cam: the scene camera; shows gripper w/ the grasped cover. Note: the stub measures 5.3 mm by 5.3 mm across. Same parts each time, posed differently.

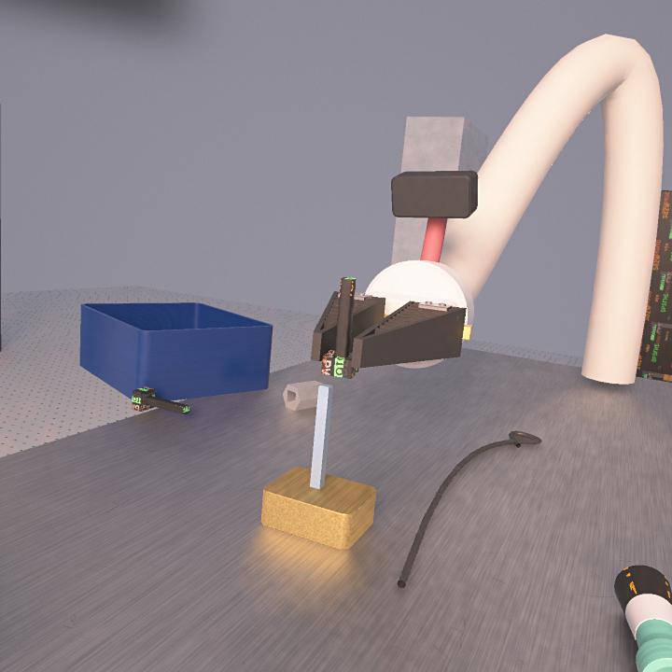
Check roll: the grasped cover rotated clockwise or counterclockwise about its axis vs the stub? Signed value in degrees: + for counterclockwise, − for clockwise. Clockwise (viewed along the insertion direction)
10

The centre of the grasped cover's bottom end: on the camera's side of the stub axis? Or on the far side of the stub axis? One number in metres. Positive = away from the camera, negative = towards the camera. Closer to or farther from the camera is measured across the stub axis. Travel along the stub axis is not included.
-0.0058

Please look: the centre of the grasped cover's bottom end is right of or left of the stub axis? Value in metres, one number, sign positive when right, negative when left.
0.0060
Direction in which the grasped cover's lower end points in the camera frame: [-0.08, 0.97, 0.21]
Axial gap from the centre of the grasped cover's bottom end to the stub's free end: 0.0081 m

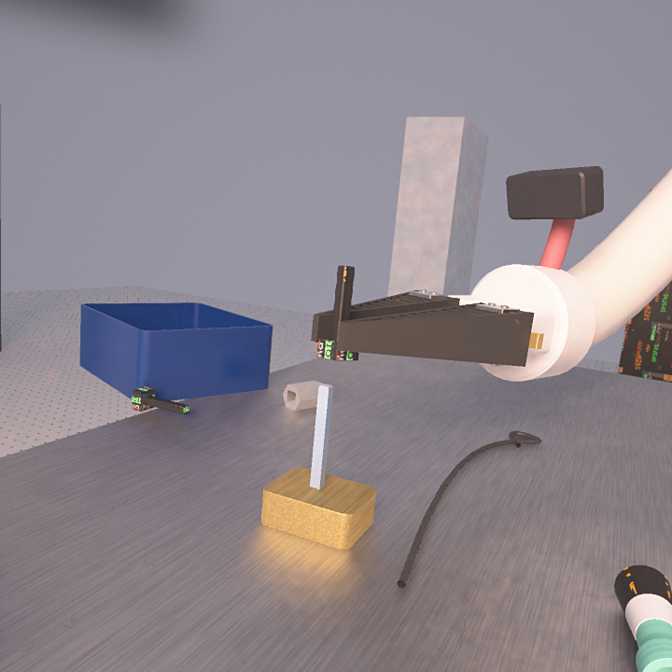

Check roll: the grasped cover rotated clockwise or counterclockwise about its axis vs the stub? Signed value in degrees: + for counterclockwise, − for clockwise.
-23

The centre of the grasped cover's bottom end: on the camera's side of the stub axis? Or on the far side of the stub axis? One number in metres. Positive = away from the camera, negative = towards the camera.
0.0027

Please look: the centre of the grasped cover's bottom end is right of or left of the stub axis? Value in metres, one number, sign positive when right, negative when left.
0.0041
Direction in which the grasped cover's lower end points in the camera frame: [-0.10, 0.99, 0.06]
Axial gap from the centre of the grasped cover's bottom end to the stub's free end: 0.0128 m

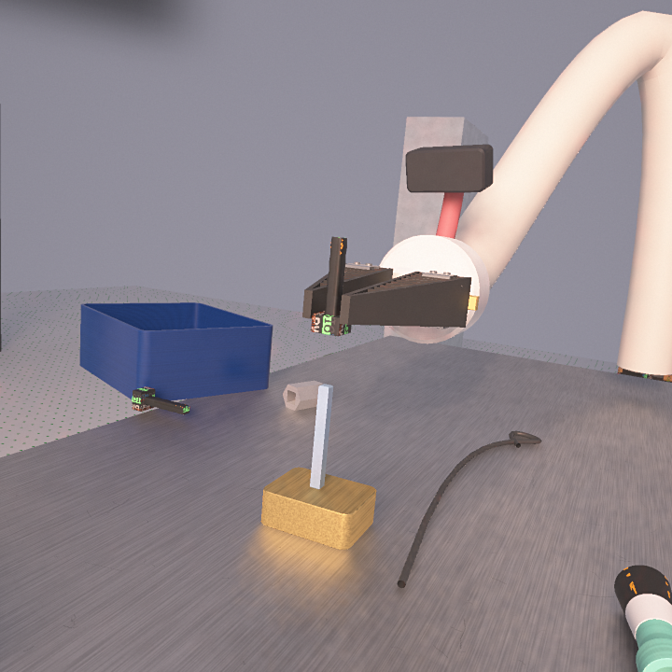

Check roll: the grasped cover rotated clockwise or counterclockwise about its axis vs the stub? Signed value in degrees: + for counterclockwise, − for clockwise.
0

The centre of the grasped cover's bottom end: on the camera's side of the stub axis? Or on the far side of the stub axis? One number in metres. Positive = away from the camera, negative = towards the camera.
0.0000

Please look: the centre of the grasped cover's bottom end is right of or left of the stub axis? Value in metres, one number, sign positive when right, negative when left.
0.0000
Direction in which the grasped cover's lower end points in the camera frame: [-0.09, 0.98, 0.17]
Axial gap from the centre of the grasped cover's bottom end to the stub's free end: 0.0256 m

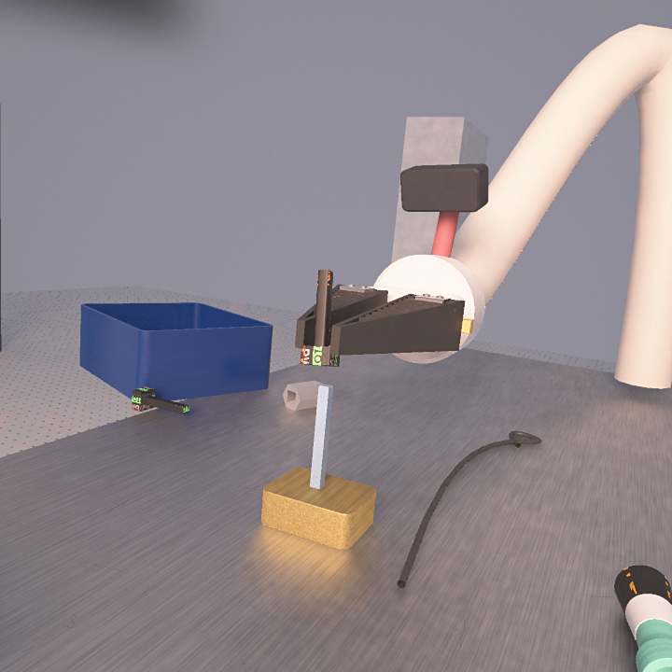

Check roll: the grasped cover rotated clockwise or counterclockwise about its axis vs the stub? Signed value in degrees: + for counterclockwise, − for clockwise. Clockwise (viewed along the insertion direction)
6

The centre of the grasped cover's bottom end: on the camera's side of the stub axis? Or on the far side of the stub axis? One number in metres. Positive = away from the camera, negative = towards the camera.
-0.0071

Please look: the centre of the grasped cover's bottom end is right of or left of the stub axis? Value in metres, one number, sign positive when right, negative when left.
-0.0037
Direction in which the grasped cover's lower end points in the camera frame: [-0.06, 1.00, -0.08]
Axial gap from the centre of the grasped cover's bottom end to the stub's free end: 0.0109 m

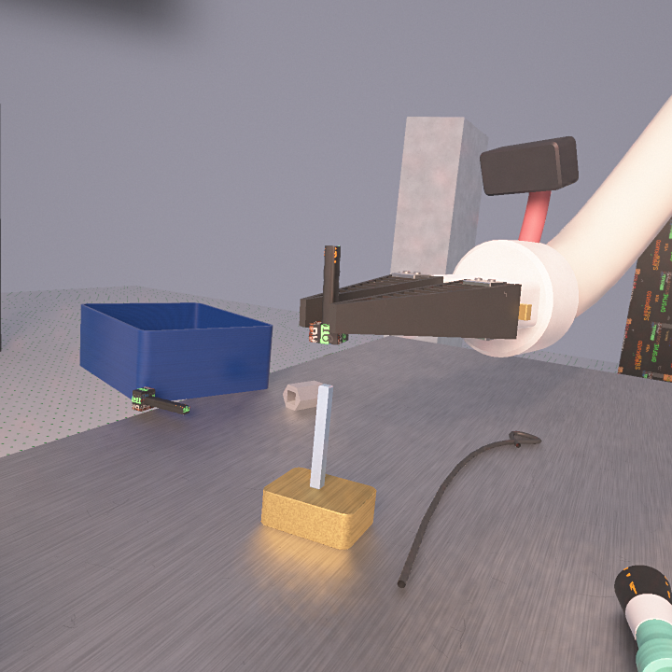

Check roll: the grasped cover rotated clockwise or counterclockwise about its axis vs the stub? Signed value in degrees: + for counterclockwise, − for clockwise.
3

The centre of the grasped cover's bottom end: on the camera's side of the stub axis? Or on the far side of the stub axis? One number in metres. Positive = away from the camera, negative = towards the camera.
-0.0015

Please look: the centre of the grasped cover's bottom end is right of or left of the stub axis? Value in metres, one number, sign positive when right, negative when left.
-0.0006
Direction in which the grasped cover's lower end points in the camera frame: [-0.04, 0.98, 0.17]
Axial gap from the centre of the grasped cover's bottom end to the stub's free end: 0.0216 m

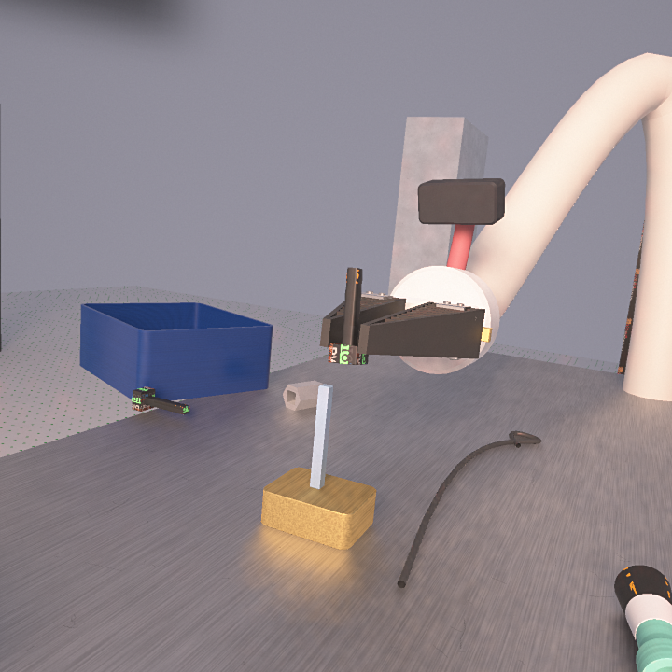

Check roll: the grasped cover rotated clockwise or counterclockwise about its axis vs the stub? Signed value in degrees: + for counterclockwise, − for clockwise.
0

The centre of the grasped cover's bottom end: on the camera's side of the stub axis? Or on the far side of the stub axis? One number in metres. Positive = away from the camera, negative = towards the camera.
-0.0047

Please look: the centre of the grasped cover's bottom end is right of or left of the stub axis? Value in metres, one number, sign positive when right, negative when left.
0.0092
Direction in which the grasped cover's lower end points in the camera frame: [-0.08, 1.00, 0.01]
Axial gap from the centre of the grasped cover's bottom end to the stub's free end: 0.0127 m

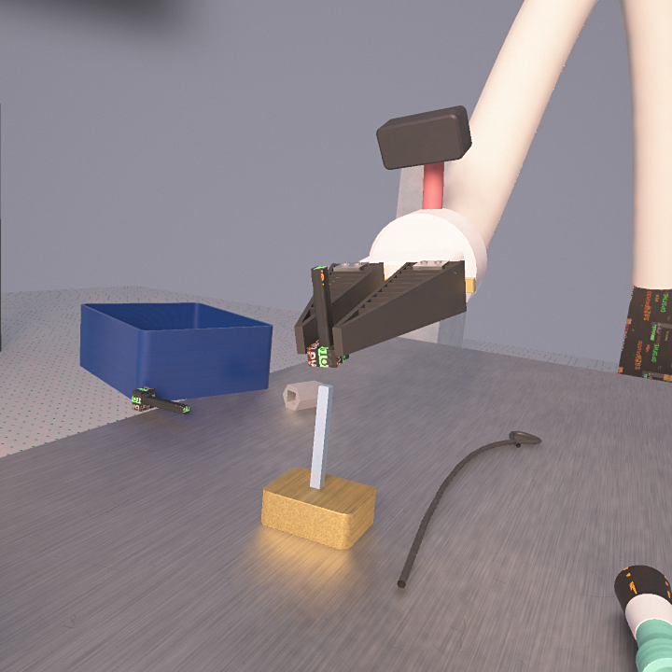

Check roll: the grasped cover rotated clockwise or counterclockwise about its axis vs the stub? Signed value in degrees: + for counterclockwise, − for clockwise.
1

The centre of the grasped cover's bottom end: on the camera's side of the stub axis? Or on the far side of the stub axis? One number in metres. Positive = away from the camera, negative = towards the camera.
-0.0068

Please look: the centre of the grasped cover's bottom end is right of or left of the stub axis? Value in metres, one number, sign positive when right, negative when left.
0.0004
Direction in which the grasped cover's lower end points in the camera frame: [0.10, 0.95, 0.28]
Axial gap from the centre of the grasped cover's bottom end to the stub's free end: 0.0129 m
